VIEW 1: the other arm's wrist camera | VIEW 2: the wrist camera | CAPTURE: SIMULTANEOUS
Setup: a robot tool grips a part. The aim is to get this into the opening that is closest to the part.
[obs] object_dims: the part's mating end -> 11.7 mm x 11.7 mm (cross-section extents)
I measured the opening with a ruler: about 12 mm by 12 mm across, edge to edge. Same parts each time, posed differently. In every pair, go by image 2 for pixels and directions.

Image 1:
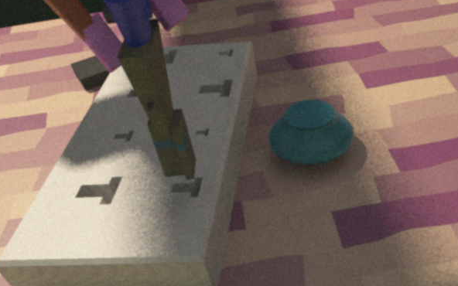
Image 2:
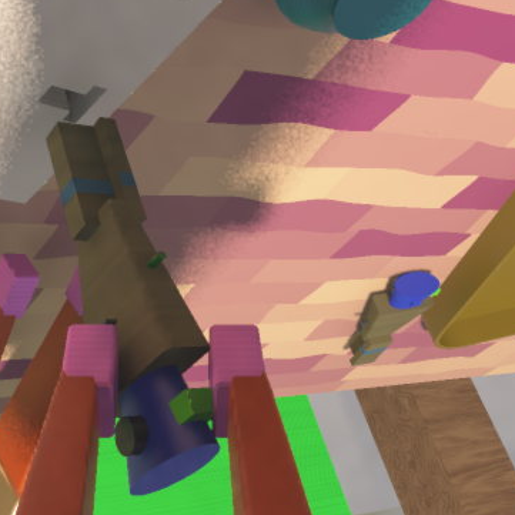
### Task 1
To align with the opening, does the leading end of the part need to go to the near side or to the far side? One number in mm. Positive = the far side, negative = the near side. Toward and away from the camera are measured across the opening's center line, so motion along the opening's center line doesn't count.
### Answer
0.0
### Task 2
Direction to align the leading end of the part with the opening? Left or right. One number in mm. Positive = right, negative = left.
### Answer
0.0
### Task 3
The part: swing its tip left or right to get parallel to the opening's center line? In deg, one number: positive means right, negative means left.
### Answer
1.1
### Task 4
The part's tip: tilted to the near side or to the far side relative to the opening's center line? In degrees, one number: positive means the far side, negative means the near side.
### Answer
0.0

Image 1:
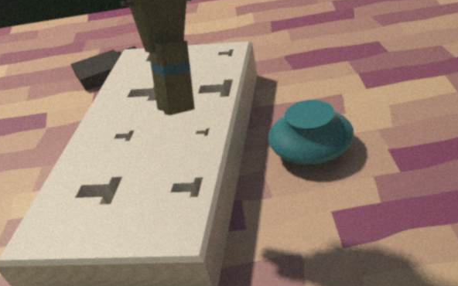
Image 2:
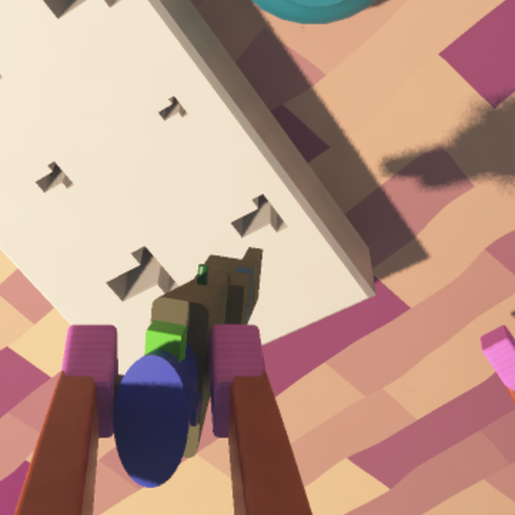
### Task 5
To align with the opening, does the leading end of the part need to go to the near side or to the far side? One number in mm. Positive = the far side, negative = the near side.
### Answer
7.9
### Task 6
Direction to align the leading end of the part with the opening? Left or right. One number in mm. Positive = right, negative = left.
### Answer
4.5
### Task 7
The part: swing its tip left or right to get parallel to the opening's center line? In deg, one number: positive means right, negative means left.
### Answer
-9.1
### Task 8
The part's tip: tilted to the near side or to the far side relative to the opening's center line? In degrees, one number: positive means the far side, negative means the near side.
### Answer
18.4

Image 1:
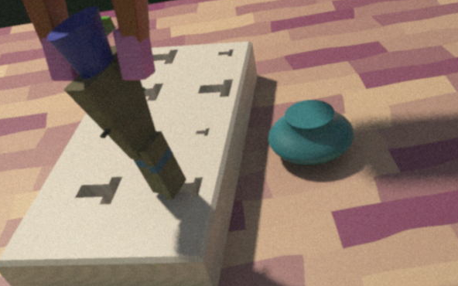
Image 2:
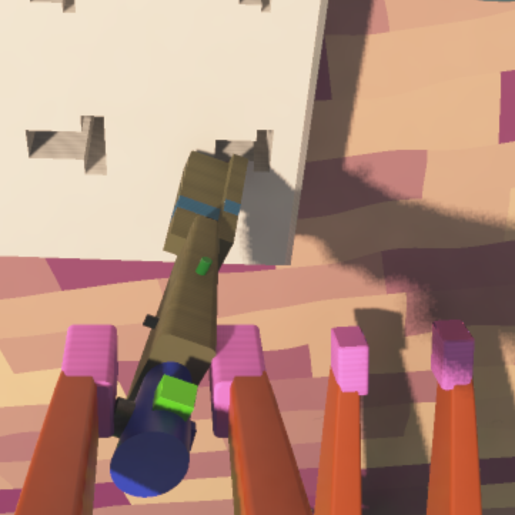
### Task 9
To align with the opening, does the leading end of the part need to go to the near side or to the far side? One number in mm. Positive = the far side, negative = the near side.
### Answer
-2.7
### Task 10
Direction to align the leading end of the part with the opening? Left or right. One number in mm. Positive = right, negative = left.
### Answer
6.3
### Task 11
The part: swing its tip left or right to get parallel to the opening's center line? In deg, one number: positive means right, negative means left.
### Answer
-8.3
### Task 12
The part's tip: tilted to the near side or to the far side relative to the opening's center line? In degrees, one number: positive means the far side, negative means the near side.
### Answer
0.6

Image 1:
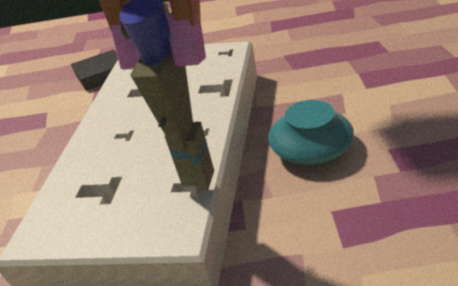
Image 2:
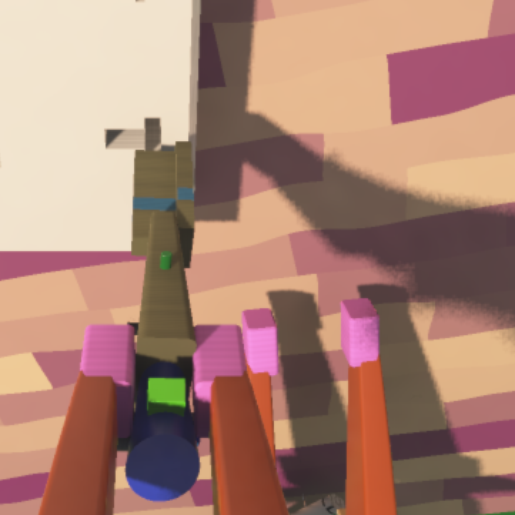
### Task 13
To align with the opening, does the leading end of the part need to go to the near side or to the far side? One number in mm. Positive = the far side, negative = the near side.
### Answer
-1.6
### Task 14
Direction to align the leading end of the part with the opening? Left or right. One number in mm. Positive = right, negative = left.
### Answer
-6.3
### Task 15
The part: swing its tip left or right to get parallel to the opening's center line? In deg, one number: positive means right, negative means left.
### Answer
0.1
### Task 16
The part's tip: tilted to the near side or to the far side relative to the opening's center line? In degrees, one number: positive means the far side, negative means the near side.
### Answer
-1.0
